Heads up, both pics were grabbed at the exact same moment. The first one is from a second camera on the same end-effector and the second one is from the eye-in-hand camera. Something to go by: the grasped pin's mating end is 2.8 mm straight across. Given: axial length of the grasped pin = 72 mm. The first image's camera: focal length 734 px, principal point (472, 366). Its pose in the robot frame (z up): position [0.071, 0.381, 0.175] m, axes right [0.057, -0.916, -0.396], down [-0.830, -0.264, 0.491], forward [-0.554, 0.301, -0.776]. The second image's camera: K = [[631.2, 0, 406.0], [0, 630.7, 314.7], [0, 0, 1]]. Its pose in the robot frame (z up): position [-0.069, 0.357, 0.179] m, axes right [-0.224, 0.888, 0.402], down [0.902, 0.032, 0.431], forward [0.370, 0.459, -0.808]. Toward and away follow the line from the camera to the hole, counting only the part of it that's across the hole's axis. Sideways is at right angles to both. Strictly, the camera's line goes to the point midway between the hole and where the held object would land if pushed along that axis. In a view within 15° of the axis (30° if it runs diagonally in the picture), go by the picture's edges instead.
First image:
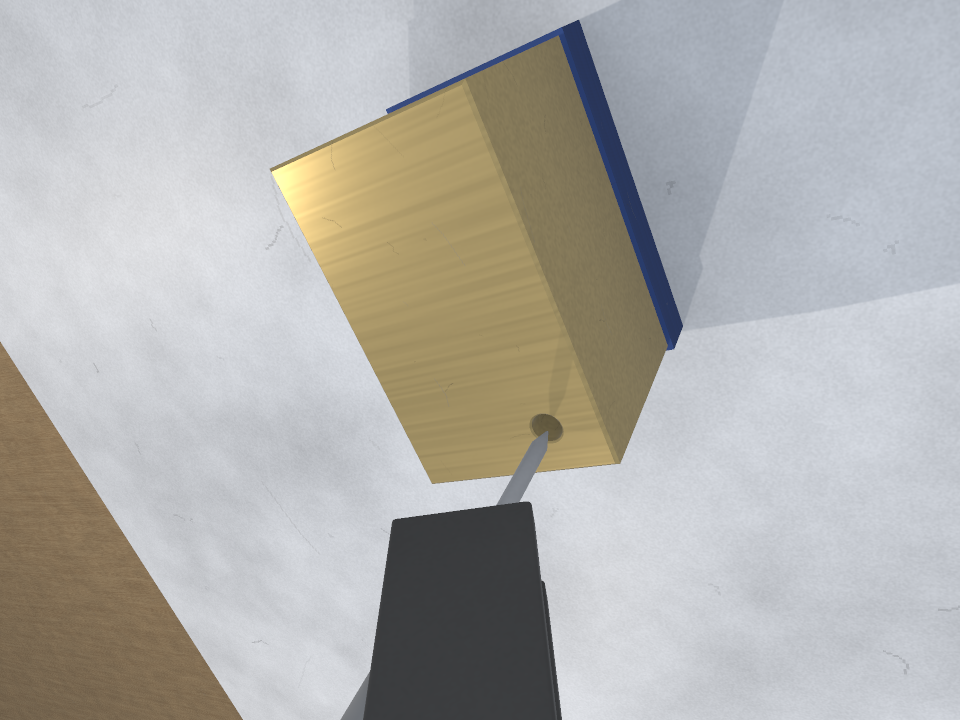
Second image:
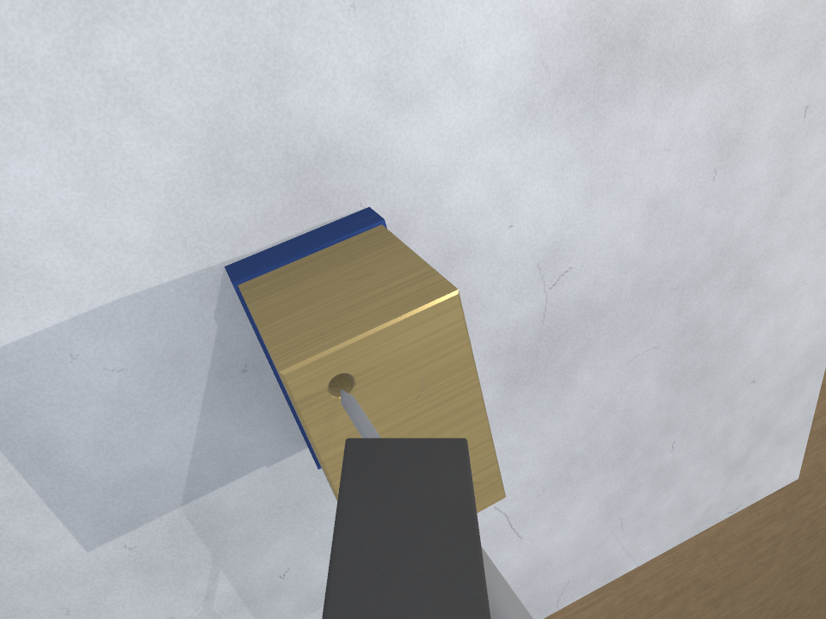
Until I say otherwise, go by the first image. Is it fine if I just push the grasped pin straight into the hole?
Yes. It's lined up and straight, so guide it straight in.
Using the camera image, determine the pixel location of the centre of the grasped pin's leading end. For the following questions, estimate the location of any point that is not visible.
(547, 431)
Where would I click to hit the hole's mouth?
(546, 428)
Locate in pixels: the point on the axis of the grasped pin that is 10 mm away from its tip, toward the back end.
(527, 468)
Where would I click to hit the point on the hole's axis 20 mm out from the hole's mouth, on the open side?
(503, 503)
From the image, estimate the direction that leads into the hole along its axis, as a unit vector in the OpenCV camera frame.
[0.40, -0.49, 0.78]
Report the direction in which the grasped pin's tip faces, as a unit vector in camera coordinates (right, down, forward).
[0.40, -0.51, 0.76]
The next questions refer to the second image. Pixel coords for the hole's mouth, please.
(341, 386)
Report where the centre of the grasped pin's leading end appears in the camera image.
(341, 390)
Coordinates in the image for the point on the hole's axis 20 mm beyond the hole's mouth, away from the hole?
(378, 445)
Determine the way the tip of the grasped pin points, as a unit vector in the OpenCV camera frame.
[-0.41, -0.41, 0.82]
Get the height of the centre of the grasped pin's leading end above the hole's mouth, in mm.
1.1
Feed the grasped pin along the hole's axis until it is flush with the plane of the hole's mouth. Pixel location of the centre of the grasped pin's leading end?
(339, 387)
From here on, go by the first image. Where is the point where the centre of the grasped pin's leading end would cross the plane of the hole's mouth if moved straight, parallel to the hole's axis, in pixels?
(549, 428)
